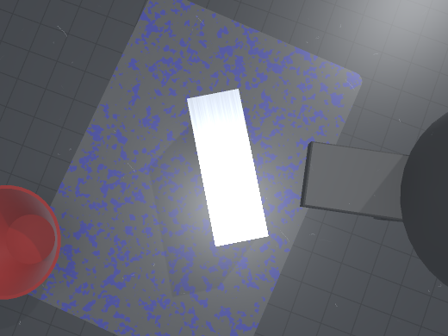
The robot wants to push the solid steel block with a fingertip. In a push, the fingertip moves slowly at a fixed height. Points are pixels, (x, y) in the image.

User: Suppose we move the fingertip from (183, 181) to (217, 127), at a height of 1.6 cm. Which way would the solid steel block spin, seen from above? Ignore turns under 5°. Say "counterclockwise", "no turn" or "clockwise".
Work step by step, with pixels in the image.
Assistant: In the image, it goes mostly up.
The center of mass is at (227, 171).
The push's line passes left of the center of mass.
Pushing up, left of the center of mass, turns it clockwise.
Answer: clockwise
